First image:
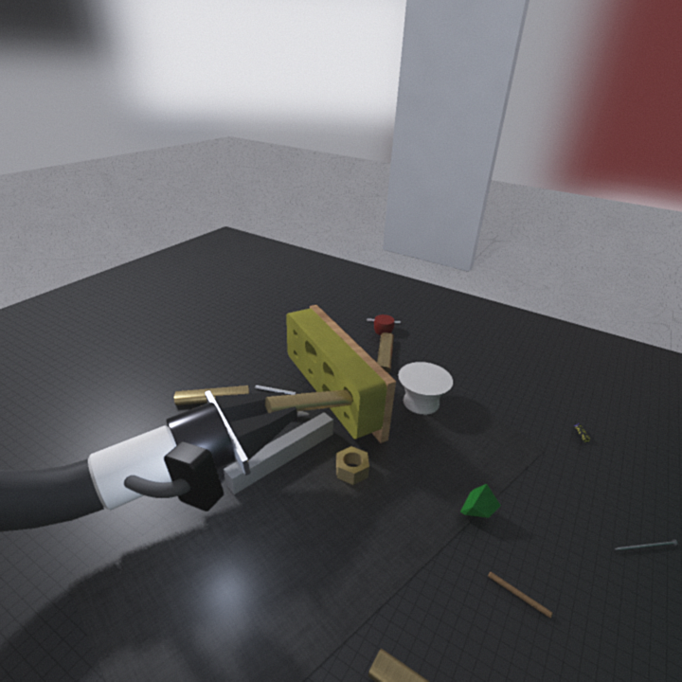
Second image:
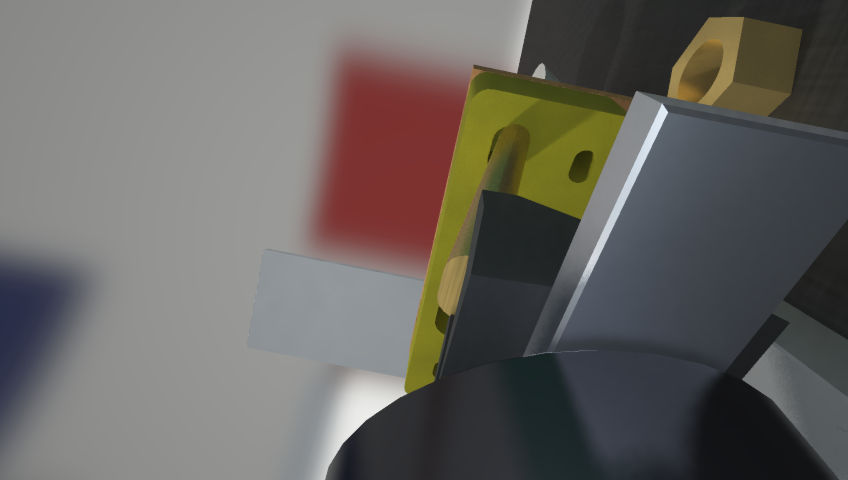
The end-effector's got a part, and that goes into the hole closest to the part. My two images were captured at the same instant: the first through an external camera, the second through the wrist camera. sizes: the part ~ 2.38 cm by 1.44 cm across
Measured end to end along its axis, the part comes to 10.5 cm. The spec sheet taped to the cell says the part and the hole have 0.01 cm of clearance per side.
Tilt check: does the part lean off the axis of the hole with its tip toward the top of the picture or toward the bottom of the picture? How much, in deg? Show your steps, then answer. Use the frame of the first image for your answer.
Tip at (347, 397)
50 mm back along its center line: (311, 401)
If it were straight, that would be at (312, 409)
The difference has a component of 7.7 px toward the top of the picture
At about 0.83 px/mm, that's 7.7 / 0.83 = 9.3 mm
Its back end leans asin(9.3 / 50) = 11° that way, so its tip points toward the bottom of the picture
So: 11° down
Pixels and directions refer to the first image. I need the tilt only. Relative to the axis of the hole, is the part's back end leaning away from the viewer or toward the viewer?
toward
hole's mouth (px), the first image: (348, 394)
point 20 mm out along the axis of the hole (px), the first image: (334, 399)
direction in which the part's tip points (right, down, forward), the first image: [0.88, -0.03, 0.47]
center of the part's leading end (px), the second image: (511, 148)
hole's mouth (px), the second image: (505, 151)
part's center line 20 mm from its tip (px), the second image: (506, 165)
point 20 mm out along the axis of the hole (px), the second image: (509, 167)
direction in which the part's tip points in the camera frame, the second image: [0.29, -0.54, 0.79]
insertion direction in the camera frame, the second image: [0.09, -0.53, 0.84]
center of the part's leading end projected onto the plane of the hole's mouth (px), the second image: (511, 147)
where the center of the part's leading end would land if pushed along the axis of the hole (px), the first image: (349, 397)
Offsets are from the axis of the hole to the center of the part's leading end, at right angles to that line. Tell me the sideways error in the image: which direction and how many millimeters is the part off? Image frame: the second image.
Right, 3.0 mm
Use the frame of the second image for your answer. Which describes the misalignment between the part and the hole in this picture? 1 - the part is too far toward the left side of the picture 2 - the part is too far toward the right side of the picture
2
